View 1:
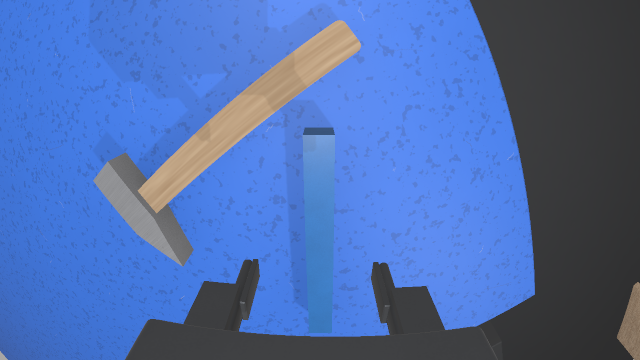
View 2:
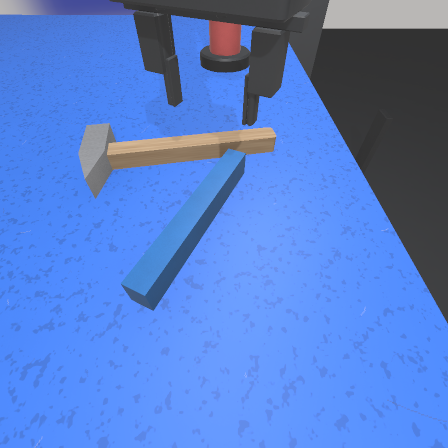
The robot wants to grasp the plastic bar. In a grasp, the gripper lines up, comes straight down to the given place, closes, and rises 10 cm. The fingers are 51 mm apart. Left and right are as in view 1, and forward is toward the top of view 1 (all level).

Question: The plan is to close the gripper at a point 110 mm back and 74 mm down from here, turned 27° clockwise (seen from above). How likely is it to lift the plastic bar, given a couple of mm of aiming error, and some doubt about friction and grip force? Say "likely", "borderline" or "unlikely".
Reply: borderline
